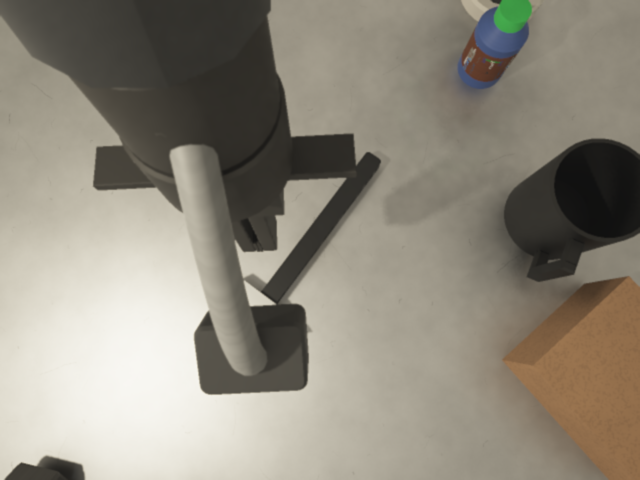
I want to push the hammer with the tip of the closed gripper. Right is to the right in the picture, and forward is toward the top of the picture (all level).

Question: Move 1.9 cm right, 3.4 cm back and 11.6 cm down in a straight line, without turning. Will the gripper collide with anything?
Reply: No.
